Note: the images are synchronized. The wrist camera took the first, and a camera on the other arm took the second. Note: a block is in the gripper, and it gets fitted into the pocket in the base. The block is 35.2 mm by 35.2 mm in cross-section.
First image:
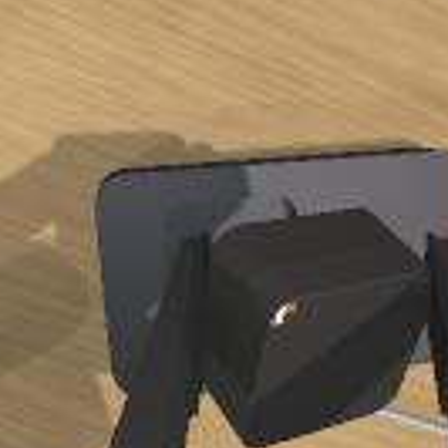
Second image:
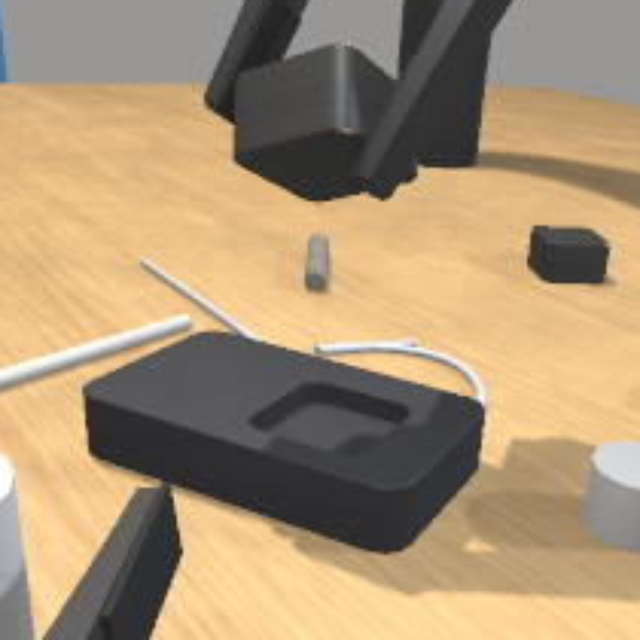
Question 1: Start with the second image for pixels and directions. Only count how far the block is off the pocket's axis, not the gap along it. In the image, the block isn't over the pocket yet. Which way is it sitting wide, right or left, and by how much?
Left, 4 mm
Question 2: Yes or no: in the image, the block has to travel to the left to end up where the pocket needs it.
No
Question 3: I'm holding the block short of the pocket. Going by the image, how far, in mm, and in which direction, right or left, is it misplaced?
4 mm, left
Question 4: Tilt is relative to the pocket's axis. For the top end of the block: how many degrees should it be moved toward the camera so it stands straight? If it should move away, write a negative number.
+34.4°
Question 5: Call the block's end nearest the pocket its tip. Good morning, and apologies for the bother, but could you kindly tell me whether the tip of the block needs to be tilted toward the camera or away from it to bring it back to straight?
Away
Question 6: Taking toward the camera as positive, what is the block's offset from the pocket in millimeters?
7 mm
